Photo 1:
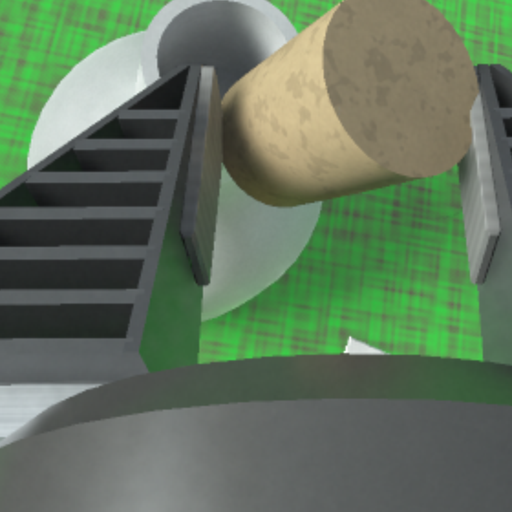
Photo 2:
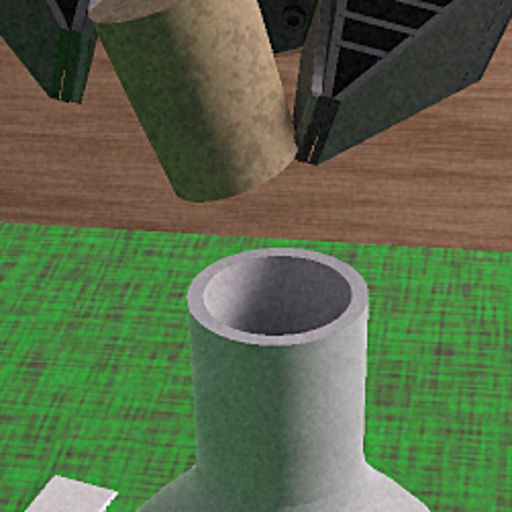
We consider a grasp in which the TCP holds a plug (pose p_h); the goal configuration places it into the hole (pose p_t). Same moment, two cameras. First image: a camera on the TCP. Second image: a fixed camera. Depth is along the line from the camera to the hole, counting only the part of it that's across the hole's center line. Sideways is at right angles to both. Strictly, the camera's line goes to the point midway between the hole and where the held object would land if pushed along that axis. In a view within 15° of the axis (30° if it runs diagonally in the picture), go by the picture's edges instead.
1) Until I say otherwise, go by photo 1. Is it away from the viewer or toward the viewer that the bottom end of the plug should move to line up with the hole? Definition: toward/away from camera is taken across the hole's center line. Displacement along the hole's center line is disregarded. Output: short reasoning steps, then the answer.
Photo 1: lower end at (279, 137), hole at (226, 61)
Photo 2: lower end at (235, 165), hole at (277, 294)
Let g be the gap along the axis, d the offset away from photo 1's camera, and s the offset to the right in photo 1
s ≈ 13.9 mm
In photo 1 it looks -8.2 mm out along the axis: 0.41 g + 0.91 d - 0.11 s = -8.2
In photo 2 it looks 21.3 mm out along the axis: 0.85 g - 0.48 d + 0.23 s = 21.3
Solving: g = 13.7 mm, d = -13.5 mm
So: Away
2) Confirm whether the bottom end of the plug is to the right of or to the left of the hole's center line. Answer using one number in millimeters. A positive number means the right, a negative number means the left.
13.9
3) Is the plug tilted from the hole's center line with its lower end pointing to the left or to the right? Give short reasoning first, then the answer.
Lower end at (279, 137)
30 mm back along its center line: (396, 83)
If it were straight, that would be at (330, 67)
The difference has a component of 68.6 px to the right
At about 7.84 px/mm, that's 68.6 / 7.84 = 8.8 mm
Its rear end leans asin(8.8 / 30) = 17° that way, so its lower end points to the left
So: Left
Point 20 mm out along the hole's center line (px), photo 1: (245, 12)
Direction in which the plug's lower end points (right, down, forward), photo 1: [-0.57, 0.28, 0.77]
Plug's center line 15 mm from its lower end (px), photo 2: (203, 83)
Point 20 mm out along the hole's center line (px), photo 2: (275, 182)
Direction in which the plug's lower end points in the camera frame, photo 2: [0.34, 0.74, 0.58]
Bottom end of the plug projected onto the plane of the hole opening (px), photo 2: (238, 238)
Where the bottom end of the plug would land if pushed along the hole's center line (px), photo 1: (262, 161)
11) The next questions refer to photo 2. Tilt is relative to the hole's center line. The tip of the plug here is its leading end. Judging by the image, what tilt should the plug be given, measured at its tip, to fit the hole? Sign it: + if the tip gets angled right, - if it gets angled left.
-18°
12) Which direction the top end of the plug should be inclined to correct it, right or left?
It should be inclined to the right.
